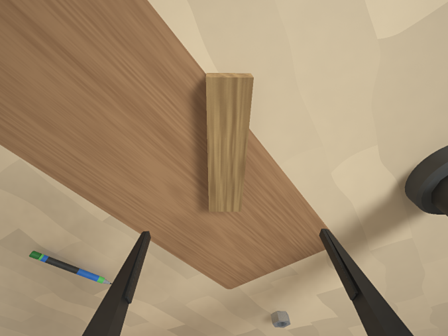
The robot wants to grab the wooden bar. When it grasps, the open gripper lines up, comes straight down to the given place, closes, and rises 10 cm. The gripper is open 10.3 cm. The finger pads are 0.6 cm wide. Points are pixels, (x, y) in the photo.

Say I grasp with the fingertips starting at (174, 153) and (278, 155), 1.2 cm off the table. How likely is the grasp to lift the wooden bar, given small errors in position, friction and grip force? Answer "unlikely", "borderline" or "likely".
likely
